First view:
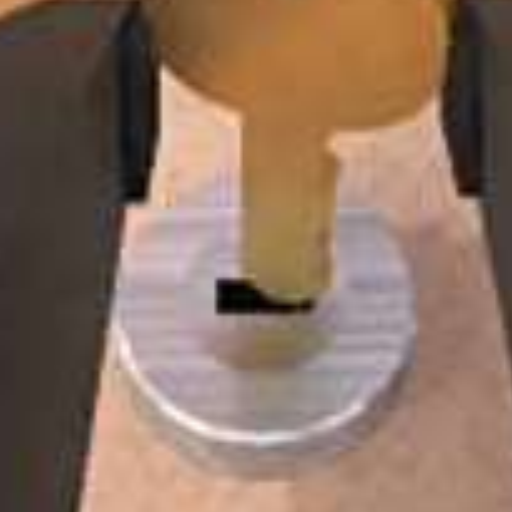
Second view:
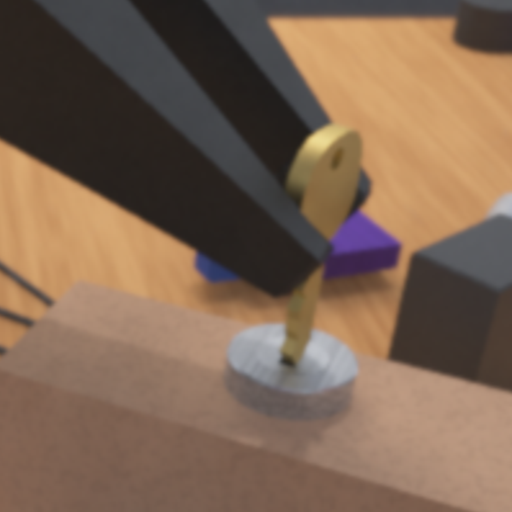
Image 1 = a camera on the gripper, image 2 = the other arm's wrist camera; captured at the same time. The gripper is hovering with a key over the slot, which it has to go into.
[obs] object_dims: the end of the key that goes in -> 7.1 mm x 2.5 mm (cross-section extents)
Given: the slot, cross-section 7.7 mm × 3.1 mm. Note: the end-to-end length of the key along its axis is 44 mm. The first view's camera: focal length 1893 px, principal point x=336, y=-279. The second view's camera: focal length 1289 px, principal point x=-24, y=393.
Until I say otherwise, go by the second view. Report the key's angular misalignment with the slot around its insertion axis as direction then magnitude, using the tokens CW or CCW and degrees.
CW 12
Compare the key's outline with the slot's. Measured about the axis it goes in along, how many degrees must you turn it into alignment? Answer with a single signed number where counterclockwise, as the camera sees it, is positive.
+12 degrees
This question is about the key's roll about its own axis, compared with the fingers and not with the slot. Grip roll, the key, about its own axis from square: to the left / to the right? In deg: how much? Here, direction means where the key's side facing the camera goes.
Left, 12 degrees
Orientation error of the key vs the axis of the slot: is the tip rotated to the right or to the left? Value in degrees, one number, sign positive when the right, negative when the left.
0
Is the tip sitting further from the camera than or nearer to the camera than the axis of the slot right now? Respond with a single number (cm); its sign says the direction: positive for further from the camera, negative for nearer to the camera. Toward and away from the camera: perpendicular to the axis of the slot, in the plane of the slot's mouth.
-0.18
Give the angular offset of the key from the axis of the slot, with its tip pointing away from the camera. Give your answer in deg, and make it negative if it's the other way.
1
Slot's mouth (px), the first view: x=264, y=295
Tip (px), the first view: x=287, y=287
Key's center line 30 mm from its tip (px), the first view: x=296, y=42
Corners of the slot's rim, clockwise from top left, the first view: x=215, y=279, x=313, y=277, x=314, y=312, x=214, y=314
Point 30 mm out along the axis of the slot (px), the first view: x=260, y=51
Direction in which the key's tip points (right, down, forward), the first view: [-0.04, 0.74, 0.67]
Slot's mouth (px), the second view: x=292, y=355
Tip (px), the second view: x=292, y=359
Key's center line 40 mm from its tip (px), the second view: x=328, y=152
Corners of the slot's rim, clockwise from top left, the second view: x=290, y=343, x=306, y=348, x=294, y=367, x=277, y=363
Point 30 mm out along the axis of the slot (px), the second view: x=319, y=204
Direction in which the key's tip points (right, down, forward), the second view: [-0.01, 0.82, 0.57]
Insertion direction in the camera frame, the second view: [-0.02, 0.83, 0.55]
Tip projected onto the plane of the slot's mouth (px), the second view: x=292, y=360
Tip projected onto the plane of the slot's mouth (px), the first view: x=287, y=290
